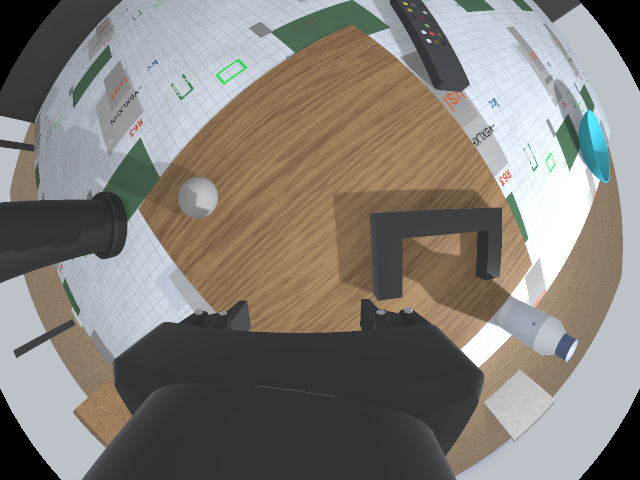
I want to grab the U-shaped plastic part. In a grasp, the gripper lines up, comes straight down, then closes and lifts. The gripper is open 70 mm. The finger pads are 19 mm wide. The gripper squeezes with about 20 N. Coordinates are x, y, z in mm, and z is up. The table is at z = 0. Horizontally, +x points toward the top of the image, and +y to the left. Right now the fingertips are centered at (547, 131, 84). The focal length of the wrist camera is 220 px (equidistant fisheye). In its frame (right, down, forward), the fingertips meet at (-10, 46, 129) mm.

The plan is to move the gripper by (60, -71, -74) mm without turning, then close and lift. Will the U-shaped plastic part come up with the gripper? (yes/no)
no
